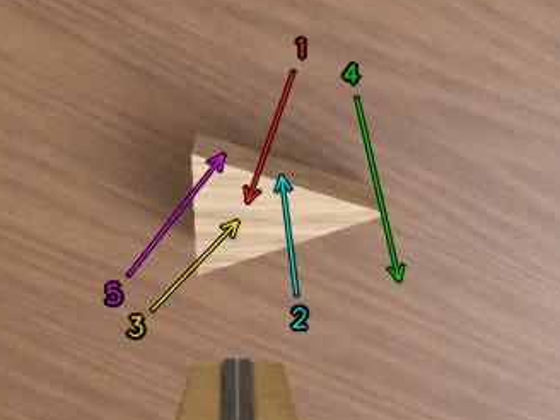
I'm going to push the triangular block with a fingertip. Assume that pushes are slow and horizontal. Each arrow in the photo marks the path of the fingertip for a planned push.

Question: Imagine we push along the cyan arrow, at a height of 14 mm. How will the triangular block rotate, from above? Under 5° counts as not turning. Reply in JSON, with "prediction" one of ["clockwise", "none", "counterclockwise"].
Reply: {"prediction": "counterclockwise"}
